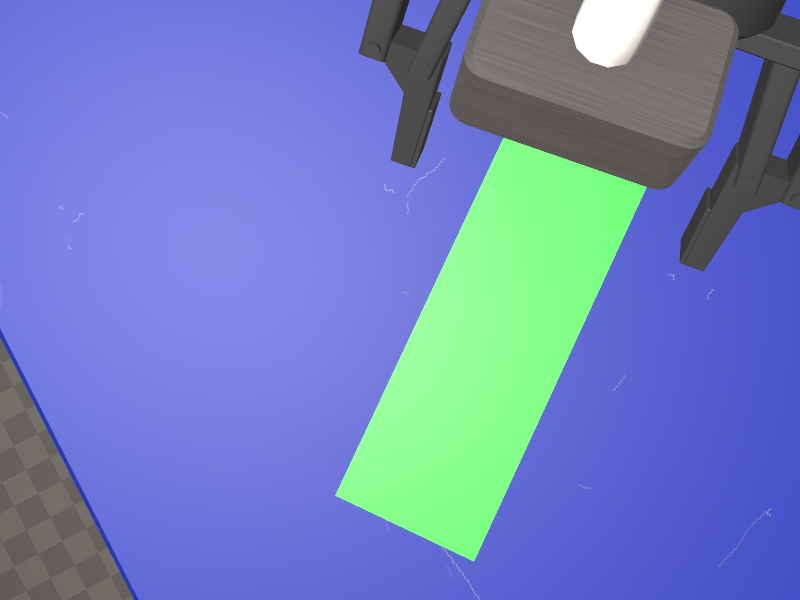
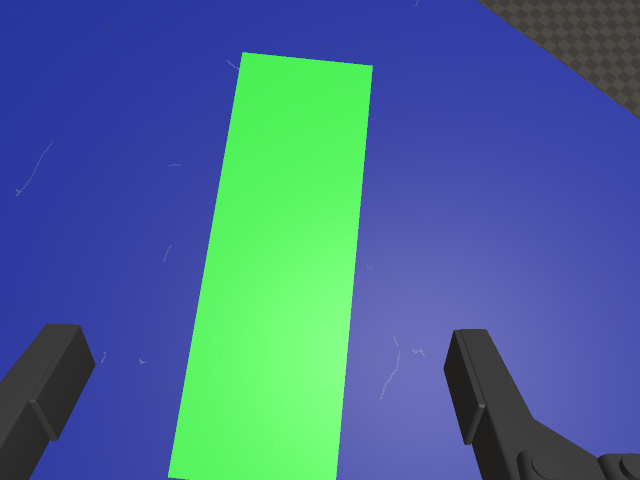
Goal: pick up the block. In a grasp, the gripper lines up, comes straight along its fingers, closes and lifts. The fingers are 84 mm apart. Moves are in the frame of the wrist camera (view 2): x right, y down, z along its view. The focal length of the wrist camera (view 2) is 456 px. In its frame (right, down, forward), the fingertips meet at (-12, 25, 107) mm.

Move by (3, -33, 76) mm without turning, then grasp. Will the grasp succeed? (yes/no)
yes

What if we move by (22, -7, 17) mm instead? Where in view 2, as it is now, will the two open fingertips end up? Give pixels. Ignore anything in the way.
(202, 305) and (512, 309)

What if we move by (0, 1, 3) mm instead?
(94, 346) and (444, 350)

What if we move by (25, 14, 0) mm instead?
(197, 404) and (555, 408)

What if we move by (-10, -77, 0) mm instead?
(45, 15) and (405, 23)

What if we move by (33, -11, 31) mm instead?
(250, 286) and (528, 290)

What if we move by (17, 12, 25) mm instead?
(193, 367) and (483, 371)
